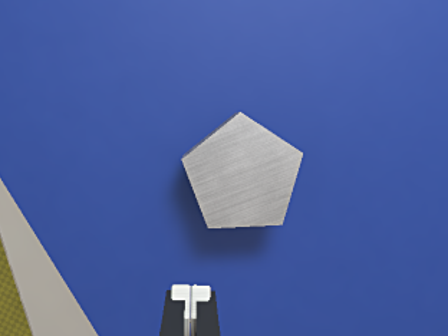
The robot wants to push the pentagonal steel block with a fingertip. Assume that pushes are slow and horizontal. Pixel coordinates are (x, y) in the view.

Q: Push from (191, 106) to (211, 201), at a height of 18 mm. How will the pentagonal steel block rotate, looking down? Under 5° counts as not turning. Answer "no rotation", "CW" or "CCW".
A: CCW
